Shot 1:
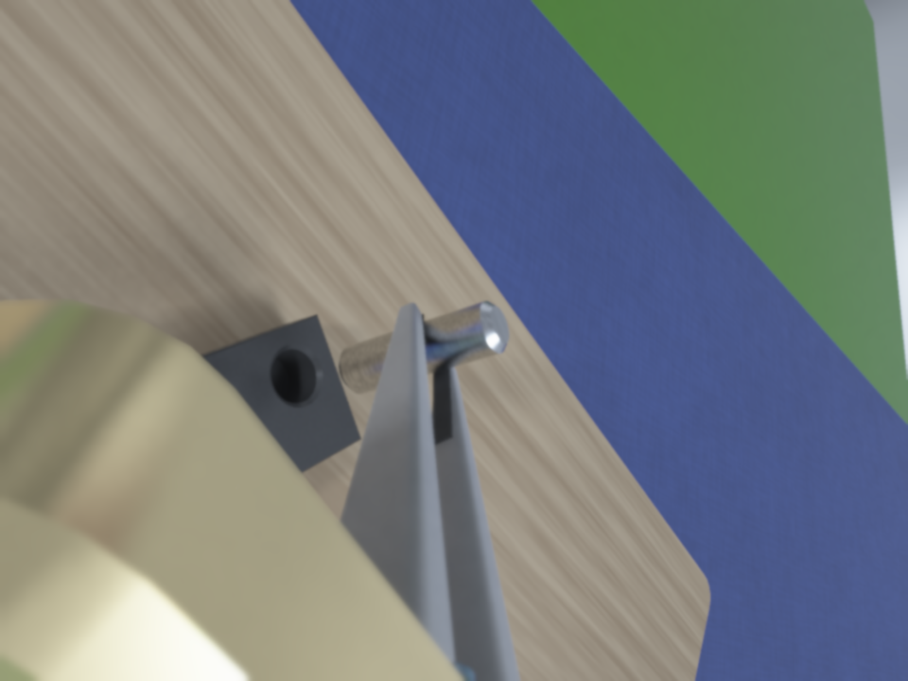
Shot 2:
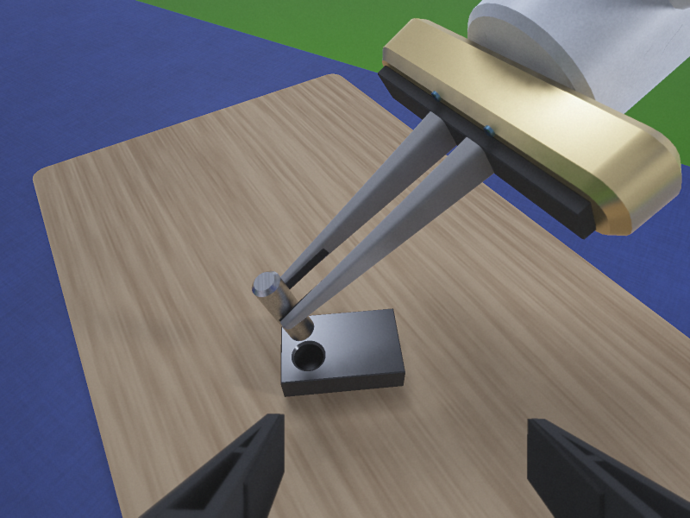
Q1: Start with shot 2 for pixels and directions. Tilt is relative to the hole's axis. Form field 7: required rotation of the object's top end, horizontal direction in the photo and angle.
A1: Right, 16°
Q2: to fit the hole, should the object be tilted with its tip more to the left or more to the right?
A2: left
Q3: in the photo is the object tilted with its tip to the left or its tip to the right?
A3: right
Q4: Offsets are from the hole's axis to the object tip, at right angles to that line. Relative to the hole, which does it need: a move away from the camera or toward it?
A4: toward
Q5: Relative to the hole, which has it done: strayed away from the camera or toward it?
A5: away
